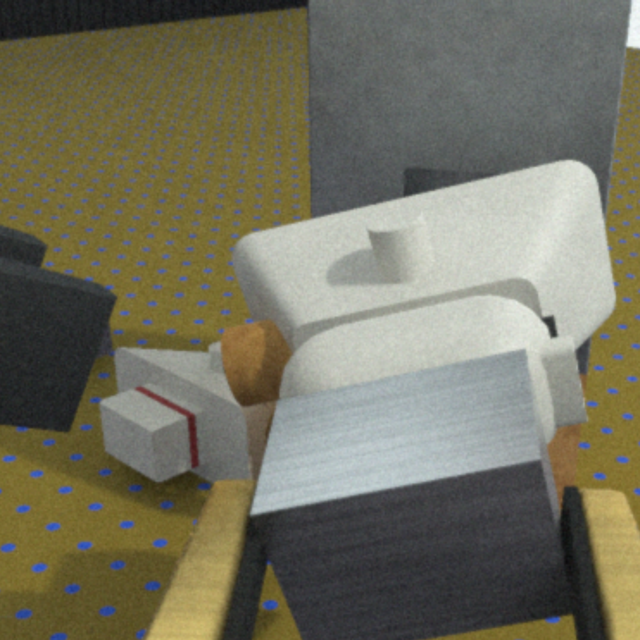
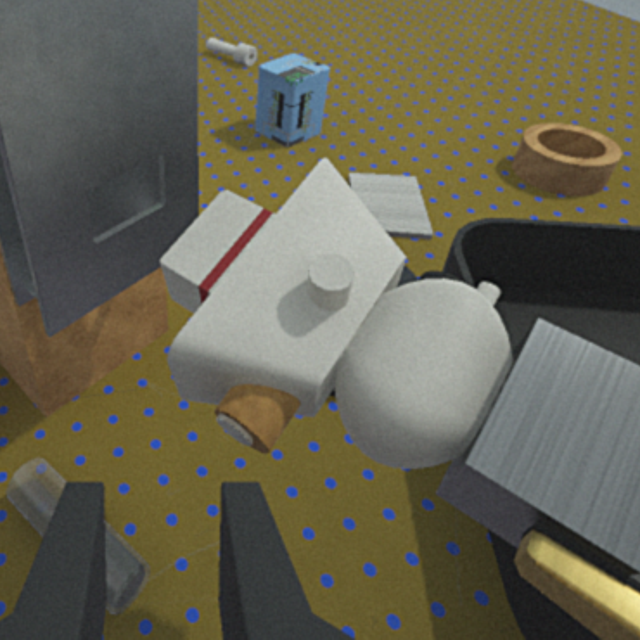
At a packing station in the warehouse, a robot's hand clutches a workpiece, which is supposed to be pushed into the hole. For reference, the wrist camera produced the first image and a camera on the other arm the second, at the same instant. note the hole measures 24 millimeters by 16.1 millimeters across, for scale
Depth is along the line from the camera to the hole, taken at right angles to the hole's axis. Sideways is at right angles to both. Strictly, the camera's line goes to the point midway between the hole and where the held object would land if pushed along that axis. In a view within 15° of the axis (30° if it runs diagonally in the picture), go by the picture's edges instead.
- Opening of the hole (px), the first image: (467, 216)
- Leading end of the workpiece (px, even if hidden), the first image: (426, 240)
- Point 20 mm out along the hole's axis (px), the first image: (453, 250)
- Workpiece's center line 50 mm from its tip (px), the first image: (422, 400)
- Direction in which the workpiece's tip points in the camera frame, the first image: [0.02, -0.57, 0.82]
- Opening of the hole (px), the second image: (129, 198)
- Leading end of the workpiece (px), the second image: (195, 243)
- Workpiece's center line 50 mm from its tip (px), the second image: (424, 373)
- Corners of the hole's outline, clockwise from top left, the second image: (86, 191), (163, 153), (165, 204), (94, 244)
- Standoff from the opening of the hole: 27 mm
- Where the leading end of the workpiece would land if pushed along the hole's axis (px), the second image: (116, 192)
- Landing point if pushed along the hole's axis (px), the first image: (448, 194)

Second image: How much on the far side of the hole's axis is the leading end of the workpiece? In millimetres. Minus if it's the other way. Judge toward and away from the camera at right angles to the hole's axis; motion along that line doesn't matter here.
-5

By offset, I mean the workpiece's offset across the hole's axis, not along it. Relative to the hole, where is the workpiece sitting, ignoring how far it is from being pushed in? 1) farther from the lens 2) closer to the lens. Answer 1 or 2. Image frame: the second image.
2

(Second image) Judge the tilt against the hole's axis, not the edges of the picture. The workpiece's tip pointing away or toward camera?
toward

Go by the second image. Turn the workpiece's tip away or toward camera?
away

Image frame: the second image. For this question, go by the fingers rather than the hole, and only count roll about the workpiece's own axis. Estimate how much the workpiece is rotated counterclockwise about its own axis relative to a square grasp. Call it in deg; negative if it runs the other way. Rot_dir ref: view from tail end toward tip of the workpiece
15

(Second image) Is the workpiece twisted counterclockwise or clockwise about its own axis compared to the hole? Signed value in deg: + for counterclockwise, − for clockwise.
15

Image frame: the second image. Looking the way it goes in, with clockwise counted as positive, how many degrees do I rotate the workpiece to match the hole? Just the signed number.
+15

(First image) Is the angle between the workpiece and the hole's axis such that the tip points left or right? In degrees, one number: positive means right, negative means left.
-9

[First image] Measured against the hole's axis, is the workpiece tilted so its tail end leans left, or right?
Right
